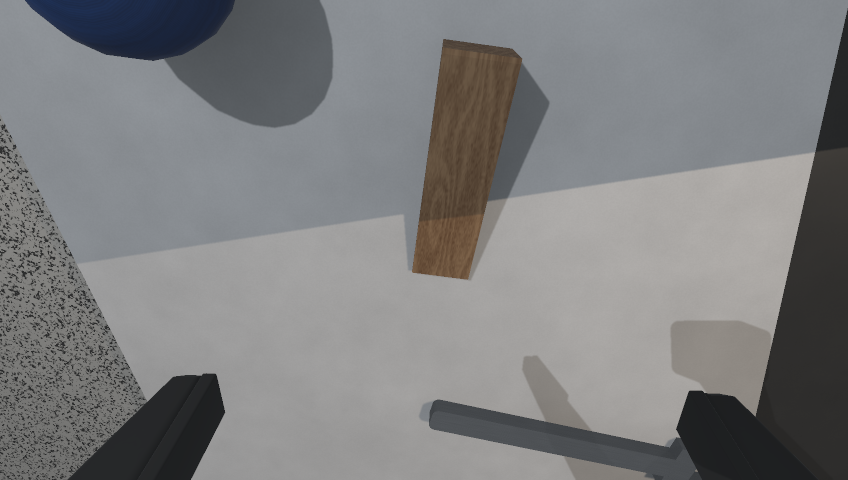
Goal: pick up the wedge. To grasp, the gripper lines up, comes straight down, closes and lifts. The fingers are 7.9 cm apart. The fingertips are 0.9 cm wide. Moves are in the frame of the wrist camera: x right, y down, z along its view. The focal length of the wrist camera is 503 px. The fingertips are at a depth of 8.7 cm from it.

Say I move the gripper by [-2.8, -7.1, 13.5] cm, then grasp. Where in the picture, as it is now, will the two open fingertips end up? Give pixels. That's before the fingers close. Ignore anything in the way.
[281, 140] and [460, 144]

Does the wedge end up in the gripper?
No.

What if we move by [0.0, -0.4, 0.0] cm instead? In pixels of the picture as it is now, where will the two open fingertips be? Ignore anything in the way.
[222, 370] and [681, 386]

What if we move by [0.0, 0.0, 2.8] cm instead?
[271, 355] and [617, 367]
